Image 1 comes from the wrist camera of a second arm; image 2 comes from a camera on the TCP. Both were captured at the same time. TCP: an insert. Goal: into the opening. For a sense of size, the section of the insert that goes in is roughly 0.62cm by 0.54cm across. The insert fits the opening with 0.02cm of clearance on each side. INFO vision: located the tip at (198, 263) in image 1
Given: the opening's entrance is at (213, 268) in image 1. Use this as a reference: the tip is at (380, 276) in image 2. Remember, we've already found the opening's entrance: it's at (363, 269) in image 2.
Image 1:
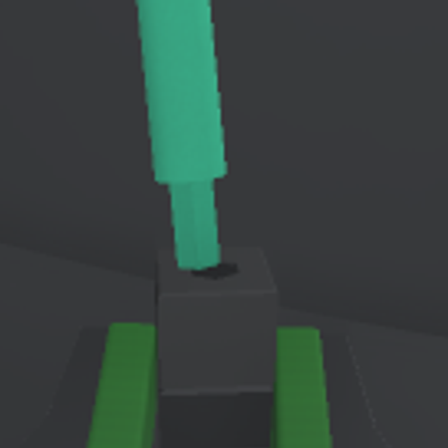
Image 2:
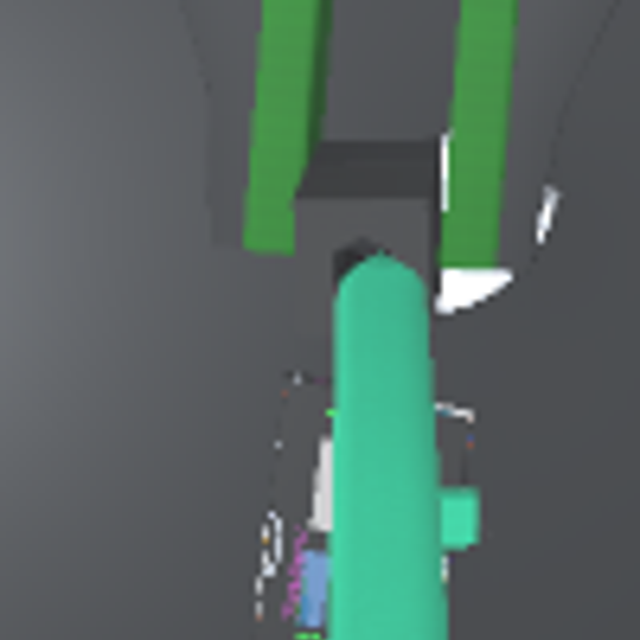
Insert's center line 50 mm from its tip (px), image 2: (386, 551)

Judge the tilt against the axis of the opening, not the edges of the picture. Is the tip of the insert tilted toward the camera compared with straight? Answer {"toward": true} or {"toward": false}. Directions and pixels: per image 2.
{"toward": true}
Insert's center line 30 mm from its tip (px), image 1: (176, 32)
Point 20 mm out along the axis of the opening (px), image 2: (345, 340)

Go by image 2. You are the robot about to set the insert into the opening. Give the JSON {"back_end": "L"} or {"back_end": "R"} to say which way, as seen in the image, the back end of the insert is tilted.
{"back_end": "R"}
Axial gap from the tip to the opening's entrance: 0.5 mm
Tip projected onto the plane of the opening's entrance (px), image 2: (381, 274)
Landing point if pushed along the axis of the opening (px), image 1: (198, 267)

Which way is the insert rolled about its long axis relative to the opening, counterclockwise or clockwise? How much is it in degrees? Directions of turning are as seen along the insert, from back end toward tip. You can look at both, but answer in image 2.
Can't tell exactly from this view: probably between 25 degrees clockwise and 3 degrees counterclockwise. I'd look again from closer, or from another side.

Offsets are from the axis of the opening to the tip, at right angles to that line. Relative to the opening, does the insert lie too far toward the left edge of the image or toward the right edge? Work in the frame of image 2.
It lies too far toward the right edge.

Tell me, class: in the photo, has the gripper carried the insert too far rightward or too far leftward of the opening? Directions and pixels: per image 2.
It has carried it too far rightward.

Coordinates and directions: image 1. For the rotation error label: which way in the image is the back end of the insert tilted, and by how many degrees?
Left, 5°
